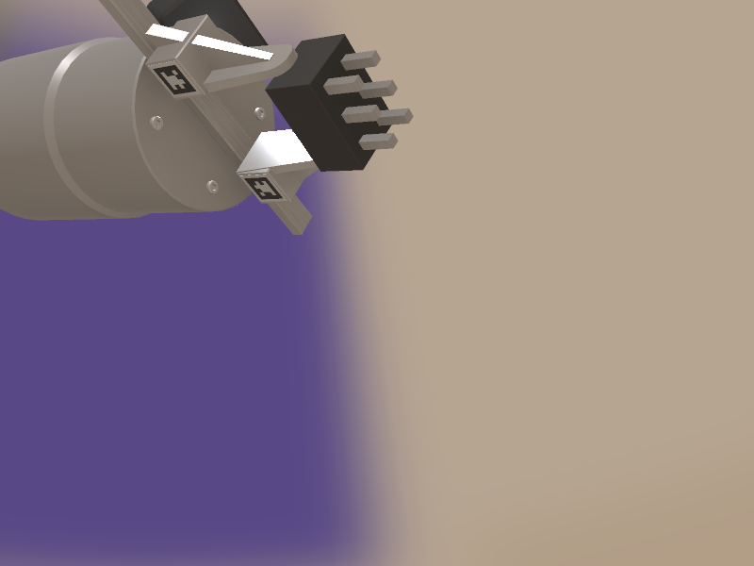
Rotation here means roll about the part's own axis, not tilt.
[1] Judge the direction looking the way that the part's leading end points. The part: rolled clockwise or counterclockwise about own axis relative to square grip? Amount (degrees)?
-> Counterclockwise, 3°

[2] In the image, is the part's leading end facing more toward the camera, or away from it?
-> Toward

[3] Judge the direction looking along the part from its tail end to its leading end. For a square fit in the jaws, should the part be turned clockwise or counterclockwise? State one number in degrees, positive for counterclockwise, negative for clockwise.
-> -3
